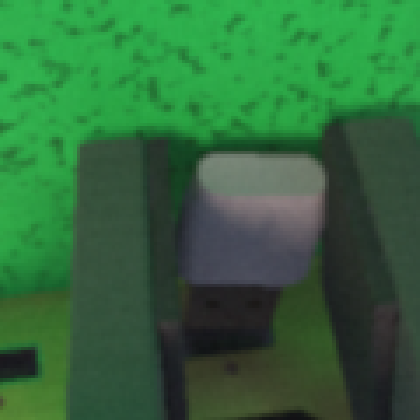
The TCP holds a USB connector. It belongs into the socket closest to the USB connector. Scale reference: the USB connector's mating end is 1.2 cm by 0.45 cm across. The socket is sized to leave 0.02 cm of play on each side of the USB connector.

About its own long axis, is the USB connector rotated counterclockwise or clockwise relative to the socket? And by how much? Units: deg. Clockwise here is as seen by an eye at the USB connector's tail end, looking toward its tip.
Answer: 4° clockwise

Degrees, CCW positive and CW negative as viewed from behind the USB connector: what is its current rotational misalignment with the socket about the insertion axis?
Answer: -4°

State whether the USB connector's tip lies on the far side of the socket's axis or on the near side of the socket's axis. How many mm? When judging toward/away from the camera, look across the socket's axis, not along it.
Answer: 0.0 mm

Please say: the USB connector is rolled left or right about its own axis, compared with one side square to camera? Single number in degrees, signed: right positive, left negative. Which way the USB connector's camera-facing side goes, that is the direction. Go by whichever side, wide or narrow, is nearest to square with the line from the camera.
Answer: 18

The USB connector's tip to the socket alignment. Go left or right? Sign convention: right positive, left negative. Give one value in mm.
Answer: 0.0

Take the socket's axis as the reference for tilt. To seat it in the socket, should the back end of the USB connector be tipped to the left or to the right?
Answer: left

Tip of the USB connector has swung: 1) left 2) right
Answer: 1

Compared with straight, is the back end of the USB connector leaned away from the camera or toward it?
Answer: Away from the camera

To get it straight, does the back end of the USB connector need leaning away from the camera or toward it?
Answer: Toward the camera
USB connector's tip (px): [225, 314]
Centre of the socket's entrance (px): [225, 334]
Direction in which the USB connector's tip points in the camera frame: [-0.11, 0.60, 0.80]
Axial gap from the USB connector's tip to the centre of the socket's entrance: 6.6 mm
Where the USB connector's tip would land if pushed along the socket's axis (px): [225, 334]
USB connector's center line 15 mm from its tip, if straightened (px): [226, 262]
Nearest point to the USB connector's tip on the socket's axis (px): [225, 314]
